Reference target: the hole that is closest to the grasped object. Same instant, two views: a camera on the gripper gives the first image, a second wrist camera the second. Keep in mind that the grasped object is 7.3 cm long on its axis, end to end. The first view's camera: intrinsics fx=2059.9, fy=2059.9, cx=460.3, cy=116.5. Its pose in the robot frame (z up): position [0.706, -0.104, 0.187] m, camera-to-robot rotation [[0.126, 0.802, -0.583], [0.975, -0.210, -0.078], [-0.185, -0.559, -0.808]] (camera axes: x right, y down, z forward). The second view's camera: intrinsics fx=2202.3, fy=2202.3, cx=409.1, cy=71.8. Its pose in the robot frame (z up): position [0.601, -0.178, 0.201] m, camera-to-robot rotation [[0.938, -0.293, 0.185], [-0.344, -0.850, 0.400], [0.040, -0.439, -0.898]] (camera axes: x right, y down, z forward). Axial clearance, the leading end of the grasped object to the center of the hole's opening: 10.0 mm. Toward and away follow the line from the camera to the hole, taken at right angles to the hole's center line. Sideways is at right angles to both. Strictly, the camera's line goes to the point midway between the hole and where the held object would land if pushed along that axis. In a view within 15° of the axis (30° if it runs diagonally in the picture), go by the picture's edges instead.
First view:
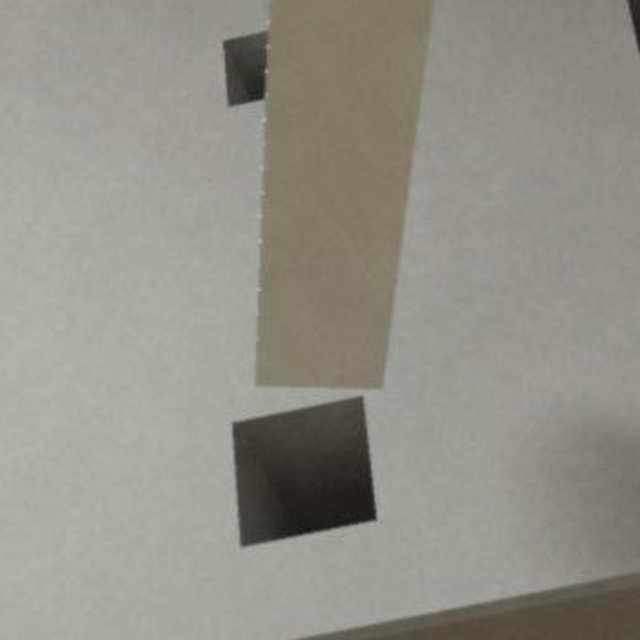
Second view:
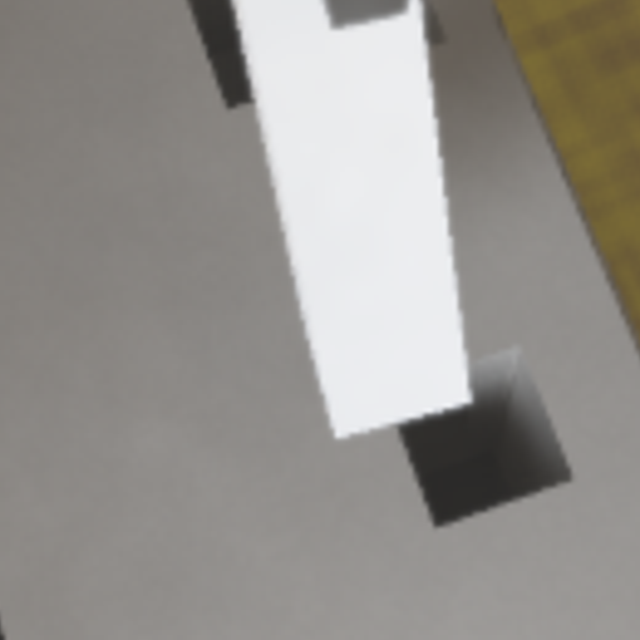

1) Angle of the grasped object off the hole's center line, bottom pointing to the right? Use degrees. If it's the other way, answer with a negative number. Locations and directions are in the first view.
-16

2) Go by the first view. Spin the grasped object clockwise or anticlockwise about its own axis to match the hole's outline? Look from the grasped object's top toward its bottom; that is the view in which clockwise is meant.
Anticlockwise

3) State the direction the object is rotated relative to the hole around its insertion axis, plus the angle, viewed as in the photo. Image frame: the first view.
clockwise, 5°

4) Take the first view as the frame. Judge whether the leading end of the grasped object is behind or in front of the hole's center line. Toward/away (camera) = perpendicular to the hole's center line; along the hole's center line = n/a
Behind

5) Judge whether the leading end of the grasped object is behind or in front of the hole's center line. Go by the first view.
Behind

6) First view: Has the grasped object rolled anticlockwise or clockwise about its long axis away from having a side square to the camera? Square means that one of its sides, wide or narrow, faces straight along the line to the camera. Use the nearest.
Anticlockwise

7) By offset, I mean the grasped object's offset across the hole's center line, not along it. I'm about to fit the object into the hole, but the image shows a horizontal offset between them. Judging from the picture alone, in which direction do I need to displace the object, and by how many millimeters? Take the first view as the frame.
Left, 6.3 mm.
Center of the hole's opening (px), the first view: (302, 470)
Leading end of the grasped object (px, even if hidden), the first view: (319, 336)
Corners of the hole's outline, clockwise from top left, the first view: (231, 422), (363, 395), (377, 520), (240, 548)
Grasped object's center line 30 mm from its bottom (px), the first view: (338, 101)
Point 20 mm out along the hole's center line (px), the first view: (236, 357)
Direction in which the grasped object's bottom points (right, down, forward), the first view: [-0.10, 0.62, 0.78]
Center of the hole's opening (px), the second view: (478, 435)
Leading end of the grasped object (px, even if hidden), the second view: (387, 367)
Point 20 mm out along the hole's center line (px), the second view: (498, 351)
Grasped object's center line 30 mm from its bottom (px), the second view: (340, 104)
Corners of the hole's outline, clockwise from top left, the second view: (383, 392), (520, 345), (574, 479), (435, 529)
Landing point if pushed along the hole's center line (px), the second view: (383, 408)
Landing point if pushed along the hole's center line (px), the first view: (348, 393)

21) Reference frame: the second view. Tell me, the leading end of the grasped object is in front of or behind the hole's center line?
Behind

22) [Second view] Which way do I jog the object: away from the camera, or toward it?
toward
